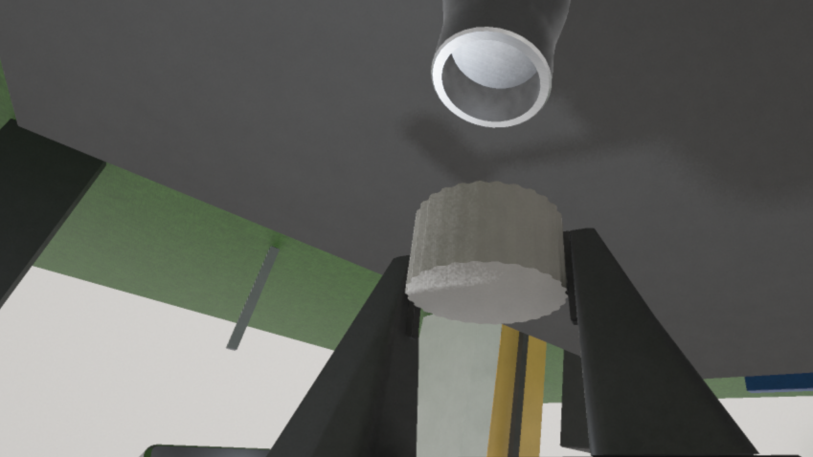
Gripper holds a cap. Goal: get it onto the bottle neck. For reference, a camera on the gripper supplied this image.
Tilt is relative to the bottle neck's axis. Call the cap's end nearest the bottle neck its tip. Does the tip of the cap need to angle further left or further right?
Further right
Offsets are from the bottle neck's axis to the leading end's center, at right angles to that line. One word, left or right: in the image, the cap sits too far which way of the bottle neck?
right
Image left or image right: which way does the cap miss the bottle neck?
Image right
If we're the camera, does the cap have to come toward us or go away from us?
toward us
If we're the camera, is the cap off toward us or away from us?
away from us
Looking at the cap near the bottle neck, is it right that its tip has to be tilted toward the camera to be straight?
Yes
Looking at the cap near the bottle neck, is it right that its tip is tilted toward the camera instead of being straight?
No
